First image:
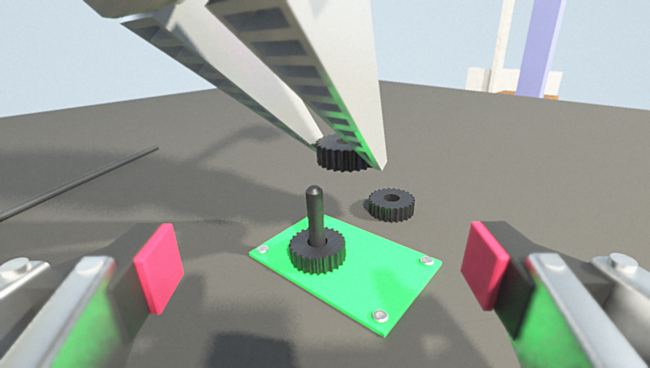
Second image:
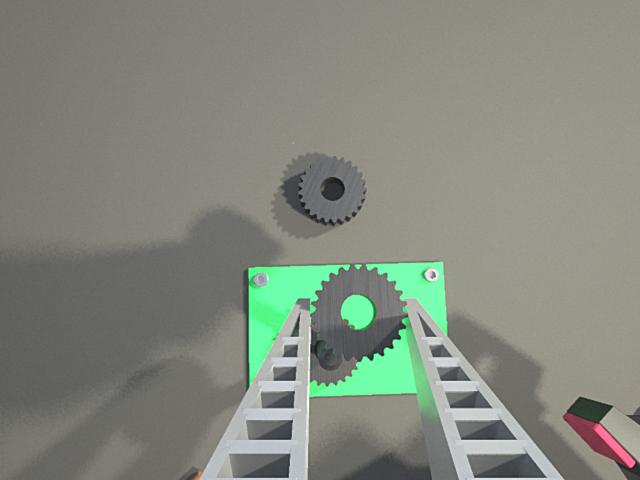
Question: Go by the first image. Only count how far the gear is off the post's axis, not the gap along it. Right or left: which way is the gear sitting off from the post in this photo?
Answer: right

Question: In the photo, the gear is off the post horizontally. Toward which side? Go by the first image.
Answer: The right side

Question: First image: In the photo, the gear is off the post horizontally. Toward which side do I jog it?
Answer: The left side

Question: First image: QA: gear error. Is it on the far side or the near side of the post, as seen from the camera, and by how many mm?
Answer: Far side, 6.6 mm

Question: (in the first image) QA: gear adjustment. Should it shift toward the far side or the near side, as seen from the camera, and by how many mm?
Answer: Near side, 6.6 mm
